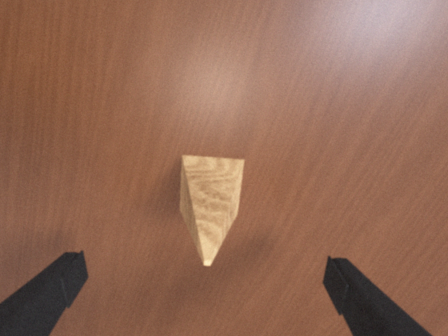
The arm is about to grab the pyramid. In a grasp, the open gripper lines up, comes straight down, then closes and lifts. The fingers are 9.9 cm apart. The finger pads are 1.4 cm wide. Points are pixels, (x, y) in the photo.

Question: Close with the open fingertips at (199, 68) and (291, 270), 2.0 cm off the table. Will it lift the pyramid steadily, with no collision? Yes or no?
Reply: No
